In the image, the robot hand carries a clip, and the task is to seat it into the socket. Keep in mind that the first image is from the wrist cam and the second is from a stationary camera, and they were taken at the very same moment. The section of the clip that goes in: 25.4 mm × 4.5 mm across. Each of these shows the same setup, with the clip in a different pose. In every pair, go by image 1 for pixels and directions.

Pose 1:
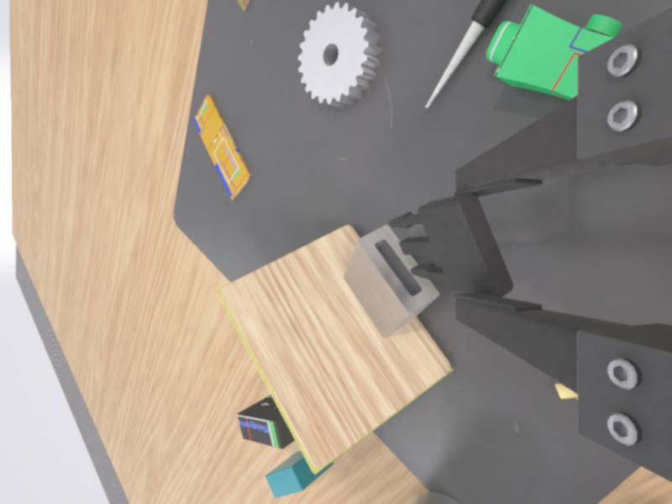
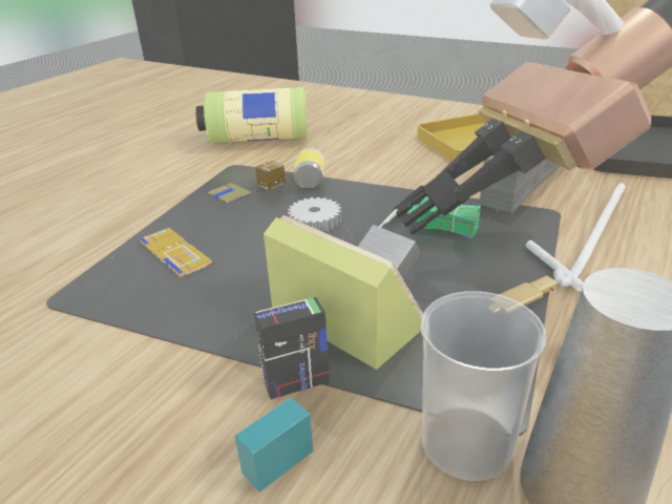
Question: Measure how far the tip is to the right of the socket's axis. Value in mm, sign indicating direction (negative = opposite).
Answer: -0.8
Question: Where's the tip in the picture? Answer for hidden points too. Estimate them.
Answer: (405, 246)

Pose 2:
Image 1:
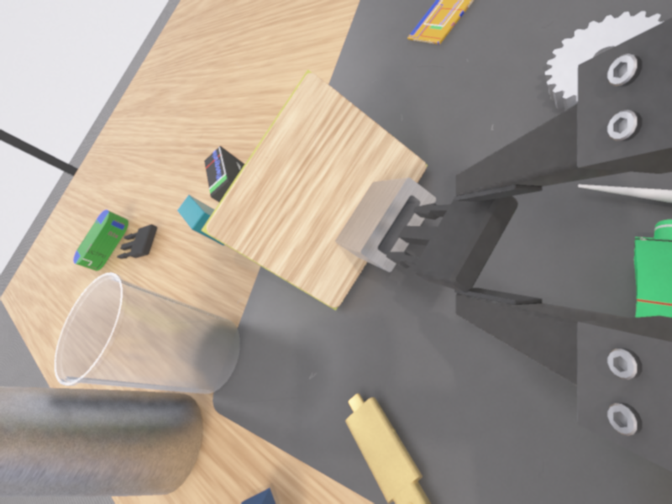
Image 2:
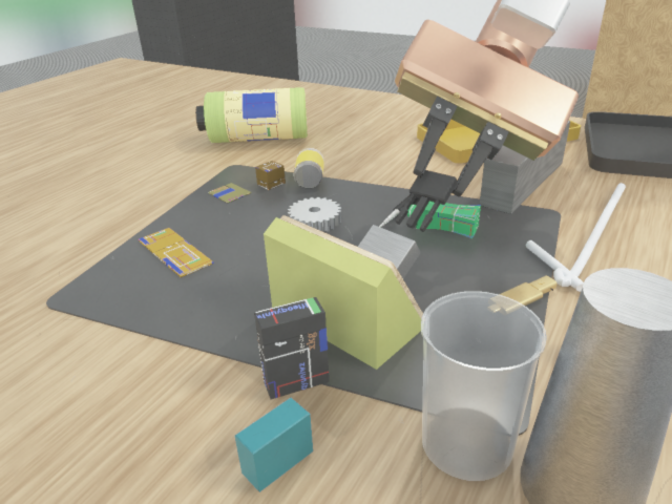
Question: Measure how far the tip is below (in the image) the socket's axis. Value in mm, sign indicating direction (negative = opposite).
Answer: 3.2
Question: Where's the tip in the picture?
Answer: (405, 234)
